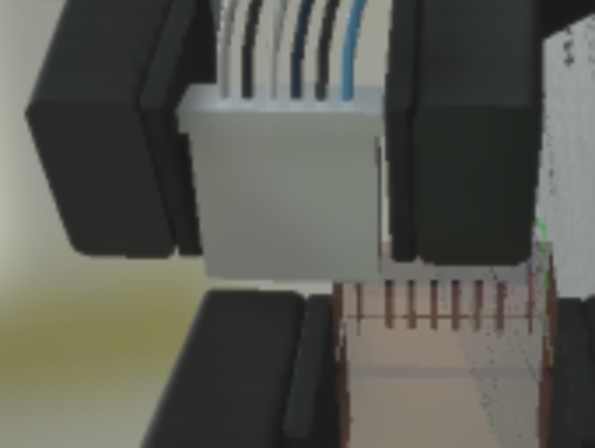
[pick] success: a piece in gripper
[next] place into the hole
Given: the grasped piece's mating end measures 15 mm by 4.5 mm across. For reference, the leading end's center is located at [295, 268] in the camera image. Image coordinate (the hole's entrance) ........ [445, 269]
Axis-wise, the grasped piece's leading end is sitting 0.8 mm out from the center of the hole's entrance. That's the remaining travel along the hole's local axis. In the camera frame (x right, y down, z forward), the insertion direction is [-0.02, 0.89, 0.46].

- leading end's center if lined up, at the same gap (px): [445, 262]
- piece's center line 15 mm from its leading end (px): [285, 113]
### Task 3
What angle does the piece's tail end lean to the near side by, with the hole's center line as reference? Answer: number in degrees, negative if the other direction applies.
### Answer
0
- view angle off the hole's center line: 55°
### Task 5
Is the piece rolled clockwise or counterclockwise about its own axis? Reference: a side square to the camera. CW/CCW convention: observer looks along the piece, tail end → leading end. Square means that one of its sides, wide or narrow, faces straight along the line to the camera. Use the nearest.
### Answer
clockwise
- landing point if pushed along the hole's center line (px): [295, 275]
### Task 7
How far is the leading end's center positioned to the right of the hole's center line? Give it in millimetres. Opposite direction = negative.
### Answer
-13
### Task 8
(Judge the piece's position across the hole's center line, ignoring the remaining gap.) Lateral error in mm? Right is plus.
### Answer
-13 mm
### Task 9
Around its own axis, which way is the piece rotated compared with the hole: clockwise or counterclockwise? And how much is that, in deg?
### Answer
0°
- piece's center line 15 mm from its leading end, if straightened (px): [283, 114]
